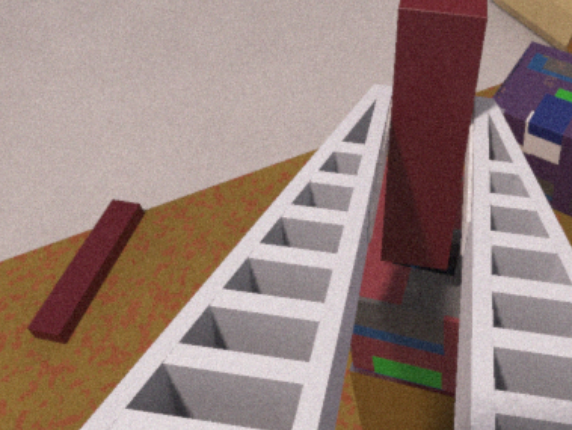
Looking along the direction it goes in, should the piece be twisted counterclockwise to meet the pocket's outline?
No.
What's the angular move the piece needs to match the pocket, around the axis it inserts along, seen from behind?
8 degrees clockwise
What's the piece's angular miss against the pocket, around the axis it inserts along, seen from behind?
8 degrees counterclockwise
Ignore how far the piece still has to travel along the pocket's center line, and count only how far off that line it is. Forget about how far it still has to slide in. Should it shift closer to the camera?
No
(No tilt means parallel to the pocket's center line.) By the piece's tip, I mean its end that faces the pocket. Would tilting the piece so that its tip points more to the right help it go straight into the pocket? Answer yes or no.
yes
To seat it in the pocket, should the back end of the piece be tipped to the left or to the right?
left
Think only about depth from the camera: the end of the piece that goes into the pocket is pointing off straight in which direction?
Toward the camera
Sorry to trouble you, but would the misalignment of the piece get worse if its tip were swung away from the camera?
No
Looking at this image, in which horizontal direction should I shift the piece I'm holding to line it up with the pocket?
To the right.
